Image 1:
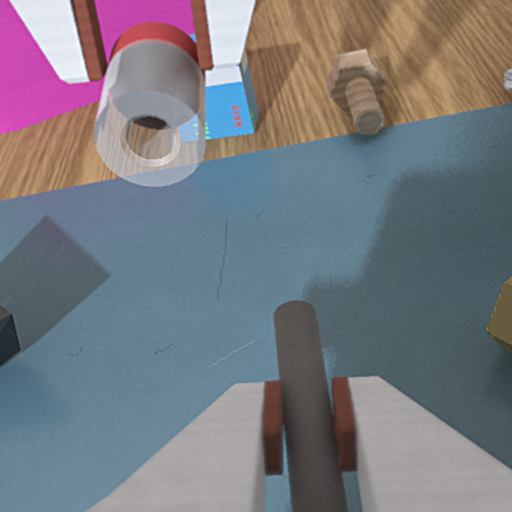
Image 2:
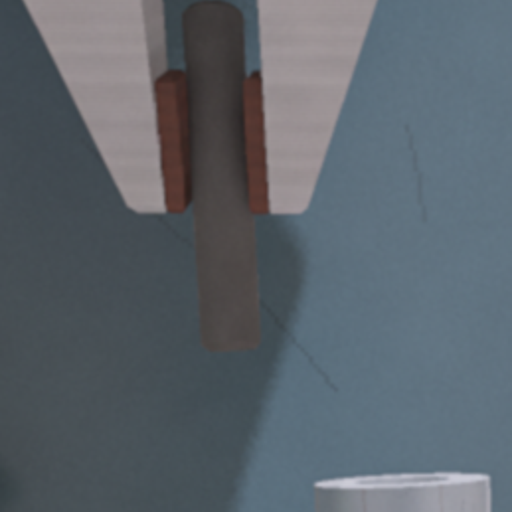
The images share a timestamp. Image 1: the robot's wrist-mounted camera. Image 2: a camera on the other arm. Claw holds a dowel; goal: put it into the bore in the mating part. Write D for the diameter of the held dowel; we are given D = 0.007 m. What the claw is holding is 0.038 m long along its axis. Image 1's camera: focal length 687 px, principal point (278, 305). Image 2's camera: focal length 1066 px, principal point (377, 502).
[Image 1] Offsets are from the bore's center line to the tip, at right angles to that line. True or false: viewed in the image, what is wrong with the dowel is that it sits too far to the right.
True
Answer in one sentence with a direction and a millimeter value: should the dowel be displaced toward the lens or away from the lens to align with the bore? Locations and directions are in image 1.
It should be displaced 23.0 mm toward the lens.
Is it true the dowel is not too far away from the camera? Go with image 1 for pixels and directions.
No
